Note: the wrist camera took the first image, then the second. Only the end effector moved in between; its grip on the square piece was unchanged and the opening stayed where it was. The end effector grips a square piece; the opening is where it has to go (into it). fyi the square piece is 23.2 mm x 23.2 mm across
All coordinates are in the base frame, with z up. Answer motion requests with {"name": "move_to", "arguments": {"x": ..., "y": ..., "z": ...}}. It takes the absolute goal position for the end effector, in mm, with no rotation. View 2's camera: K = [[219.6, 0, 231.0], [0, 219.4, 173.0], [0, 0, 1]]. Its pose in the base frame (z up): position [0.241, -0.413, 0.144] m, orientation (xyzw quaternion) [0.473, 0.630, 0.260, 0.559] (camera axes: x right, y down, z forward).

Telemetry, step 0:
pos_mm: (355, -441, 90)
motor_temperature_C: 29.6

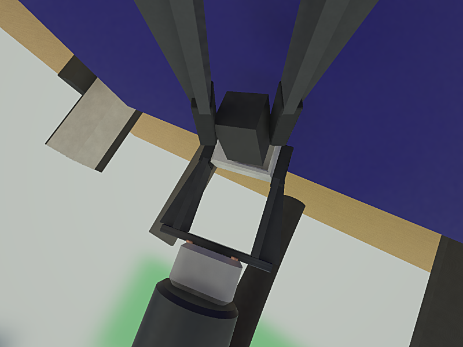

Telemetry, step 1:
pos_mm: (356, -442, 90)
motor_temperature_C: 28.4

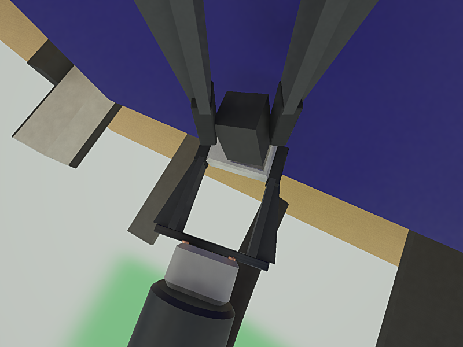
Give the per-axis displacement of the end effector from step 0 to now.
(1, -1, 0)

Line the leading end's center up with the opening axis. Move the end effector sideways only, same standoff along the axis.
{"name": "move_to", "arguments": {"x": 355, "y": -443, "z": 82}}

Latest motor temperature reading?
28.4 C

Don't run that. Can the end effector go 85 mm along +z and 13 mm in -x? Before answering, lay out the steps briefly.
Now at (356, -442, 90)
Move by (-13, 0, 85)
x: 356 - 13 = 343
y: -442 + 0 = -442
z: 90 + 85 = 175
Answer: {"name": "move_to", "arguments": {"x": 343, "y": -442, "z": 175}}
